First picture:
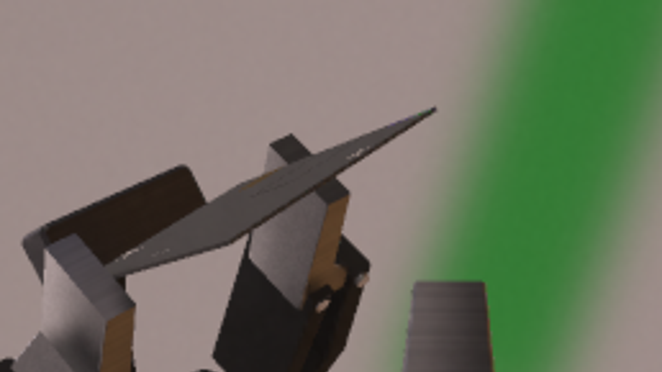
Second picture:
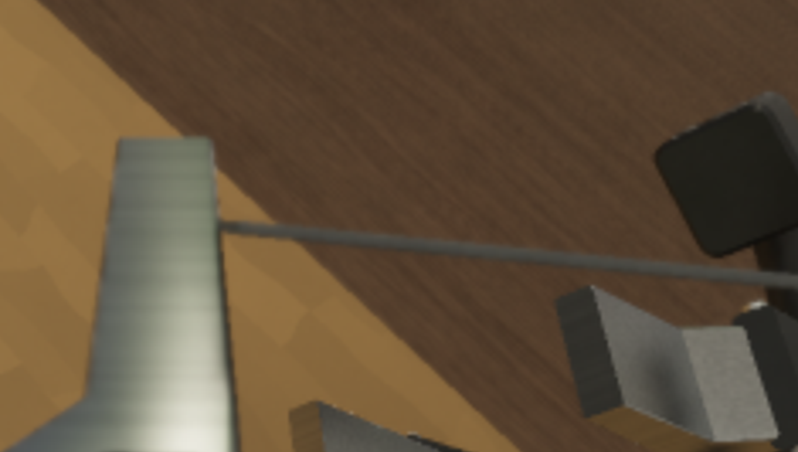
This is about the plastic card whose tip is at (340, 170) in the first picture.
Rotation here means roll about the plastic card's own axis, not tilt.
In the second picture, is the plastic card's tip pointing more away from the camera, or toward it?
away
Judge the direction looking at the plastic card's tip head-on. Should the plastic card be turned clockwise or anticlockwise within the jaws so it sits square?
clockwise
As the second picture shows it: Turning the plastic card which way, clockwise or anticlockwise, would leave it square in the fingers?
anticlockwise
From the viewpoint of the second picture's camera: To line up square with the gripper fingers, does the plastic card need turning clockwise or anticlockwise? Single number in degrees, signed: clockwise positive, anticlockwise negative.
-5.2
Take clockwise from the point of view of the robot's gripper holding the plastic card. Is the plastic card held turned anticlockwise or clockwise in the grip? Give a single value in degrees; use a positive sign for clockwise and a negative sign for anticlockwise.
5.2
